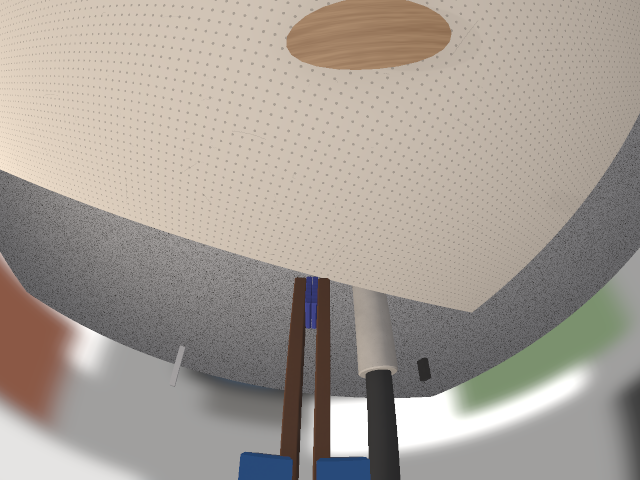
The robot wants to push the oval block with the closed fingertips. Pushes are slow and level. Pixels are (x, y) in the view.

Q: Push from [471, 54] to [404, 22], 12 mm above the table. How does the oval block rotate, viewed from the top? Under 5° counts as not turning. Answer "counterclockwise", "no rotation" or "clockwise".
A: counterclockwise
